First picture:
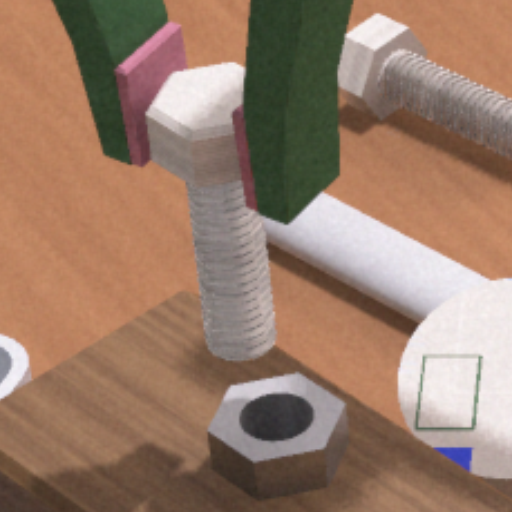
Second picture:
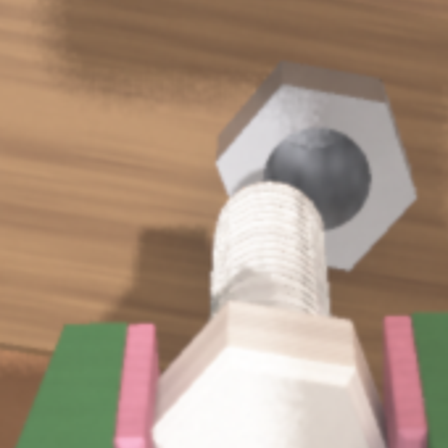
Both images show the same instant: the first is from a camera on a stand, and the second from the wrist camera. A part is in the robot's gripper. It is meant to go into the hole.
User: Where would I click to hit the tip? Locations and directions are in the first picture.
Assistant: (241, 340)

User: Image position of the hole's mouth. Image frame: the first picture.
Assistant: (276, 416)

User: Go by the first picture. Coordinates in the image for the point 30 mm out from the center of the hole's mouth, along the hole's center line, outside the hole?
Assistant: (257, 248)

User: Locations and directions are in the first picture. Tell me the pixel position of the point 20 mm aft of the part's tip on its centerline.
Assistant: (227, 226)

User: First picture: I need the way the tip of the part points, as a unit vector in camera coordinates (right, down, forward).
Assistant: [0.03, 0.76, 0.65]

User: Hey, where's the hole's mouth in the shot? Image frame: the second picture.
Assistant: (317, 180)

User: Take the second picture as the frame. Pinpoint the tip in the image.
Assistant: (269, 232)

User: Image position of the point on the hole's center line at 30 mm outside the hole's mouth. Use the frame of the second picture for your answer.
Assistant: (327, 314)

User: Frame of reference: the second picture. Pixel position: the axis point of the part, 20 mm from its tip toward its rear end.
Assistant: (270, 328)

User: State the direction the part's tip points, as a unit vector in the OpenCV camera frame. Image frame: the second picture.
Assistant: [-0.03, -0.57, 0.82]

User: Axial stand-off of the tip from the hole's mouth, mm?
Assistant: 11.9 mm

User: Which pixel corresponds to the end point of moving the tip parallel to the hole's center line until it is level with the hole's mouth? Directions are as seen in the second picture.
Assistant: (268, 183)

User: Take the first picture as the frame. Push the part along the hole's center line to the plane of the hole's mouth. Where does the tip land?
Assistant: (249, 406)

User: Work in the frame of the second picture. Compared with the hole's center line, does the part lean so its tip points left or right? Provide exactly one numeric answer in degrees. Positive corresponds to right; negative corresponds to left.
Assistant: 0

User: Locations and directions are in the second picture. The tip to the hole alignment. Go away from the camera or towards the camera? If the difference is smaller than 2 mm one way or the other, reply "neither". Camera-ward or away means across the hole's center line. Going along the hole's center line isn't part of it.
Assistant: neither

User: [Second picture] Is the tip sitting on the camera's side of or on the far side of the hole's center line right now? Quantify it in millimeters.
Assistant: Far side, 0.1 mm

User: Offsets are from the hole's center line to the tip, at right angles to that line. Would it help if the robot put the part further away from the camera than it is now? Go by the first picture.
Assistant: No

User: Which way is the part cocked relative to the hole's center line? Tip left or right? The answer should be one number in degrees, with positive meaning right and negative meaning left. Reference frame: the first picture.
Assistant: 0
